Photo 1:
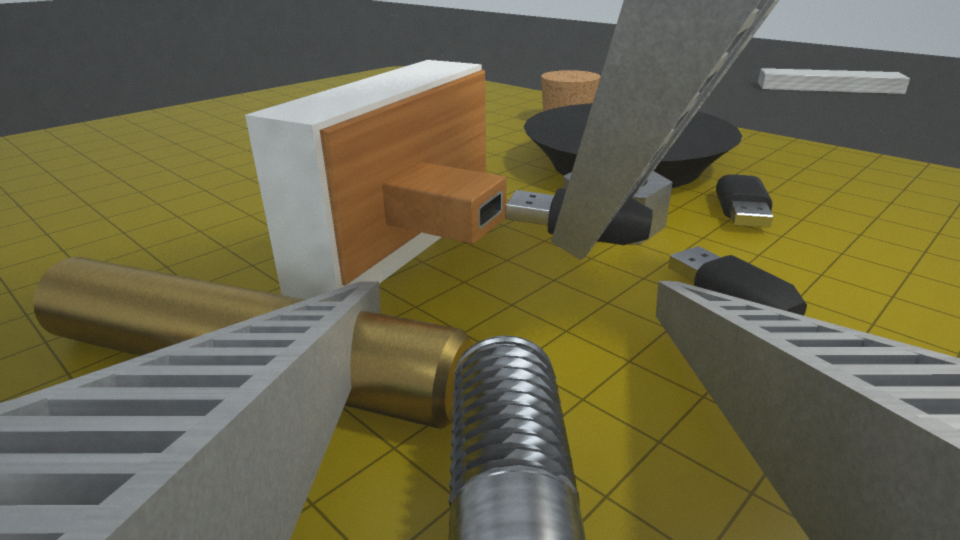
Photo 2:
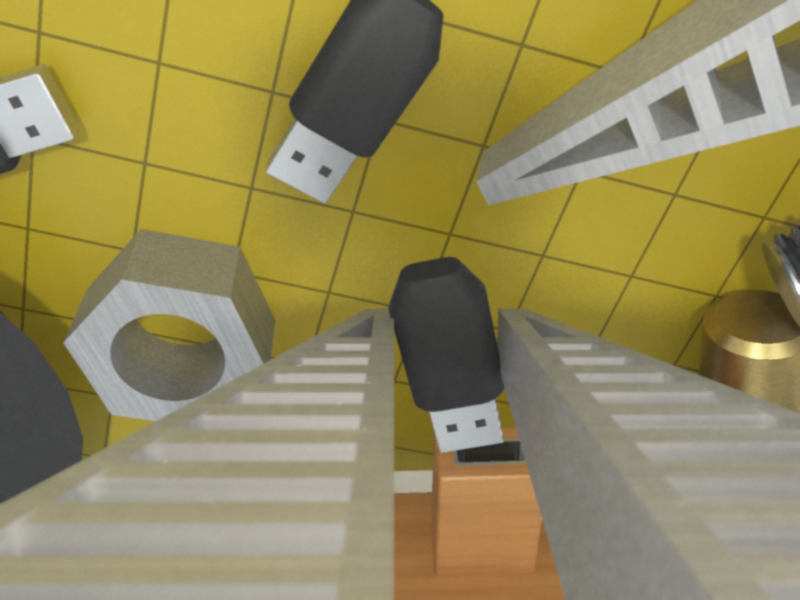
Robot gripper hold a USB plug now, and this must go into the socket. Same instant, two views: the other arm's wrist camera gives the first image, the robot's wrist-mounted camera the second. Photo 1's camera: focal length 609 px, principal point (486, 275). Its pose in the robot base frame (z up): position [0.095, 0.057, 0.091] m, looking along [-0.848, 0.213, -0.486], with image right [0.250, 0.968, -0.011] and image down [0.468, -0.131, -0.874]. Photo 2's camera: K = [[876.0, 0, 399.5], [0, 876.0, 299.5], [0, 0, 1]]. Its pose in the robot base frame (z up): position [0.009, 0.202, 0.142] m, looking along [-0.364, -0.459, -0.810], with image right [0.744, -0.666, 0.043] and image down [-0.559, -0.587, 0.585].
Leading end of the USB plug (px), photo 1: (510, 204)

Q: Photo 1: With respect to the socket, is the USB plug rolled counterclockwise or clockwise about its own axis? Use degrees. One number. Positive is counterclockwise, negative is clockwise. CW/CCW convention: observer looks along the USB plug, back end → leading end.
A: -2

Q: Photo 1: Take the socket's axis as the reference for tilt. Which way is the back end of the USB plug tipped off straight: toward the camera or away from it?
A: The back end is tipped away from the camera.

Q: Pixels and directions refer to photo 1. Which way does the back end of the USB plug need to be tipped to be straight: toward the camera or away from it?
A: The back end needs to be tipped toward the camera.

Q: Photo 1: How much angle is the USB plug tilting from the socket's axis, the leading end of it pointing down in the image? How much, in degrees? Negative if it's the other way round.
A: 2

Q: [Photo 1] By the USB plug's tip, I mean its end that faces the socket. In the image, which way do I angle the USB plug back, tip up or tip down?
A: Tip up
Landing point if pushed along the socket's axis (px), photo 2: (469, 455)
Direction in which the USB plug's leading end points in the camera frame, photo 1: [-0.97, -0.16, 0.20]

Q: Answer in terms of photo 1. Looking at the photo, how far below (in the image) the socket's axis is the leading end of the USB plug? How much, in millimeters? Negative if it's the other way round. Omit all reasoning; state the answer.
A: -2.4

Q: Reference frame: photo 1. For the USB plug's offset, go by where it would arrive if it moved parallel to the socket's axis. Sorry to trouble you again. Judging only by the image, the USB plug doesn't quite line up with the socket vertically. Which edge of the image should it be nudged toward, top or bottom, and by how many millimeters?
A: Bottom, 2.4 mm
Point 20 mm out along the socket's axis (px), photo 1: (558, 222)
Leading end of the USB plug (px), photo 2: (470, 440)
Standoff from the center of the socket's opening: 4.0 mm
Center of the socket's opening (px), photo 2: (490, 451)
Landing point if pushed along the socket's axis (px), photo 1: (497, 201)
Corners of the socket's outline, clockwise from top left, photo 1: (479, 208), (500, 192), (500, 210), (480, 226)
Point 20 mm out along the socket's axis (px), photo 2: (497, 371)
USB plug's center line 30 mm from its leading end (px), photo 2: (439, 310)

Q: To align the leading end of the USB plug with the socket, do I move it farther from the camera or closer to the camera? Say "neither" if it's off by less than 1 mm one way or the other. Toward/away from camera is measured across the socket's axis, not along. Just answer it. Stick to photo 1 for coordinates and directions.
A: Closer
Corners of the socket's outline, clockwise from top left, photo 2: (455, 442), (521, 441), (525, 460), (458, 462)

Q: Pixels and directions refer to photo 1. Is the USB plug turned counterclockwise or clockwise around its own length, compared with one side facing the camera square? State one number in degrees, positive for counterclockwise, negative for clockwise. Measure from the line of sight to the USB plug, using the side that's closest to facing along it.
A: 22
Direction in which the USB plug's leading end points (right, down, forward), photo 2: [0.22, 0.82, 0.53]
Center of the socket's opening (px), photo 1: (490, 209)

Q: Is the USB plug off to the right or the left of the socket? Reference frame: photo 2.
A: It's off to the left.

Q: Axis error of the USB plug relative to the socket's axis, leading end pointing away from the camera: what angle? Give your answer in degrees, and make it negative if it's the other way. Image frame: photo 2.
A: -1
